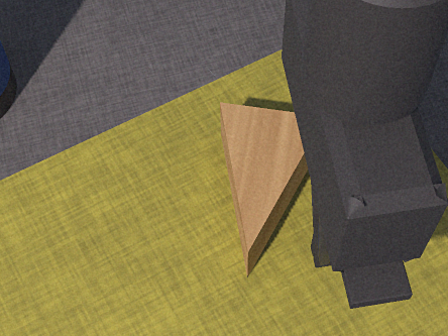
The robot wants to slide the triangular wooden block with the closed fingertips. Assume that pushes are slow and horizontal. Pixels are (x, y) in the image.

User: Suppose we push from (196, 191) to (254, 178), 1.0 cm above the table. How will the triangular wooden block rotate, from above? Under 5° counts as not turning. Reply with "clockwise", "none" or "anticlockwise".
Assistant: none
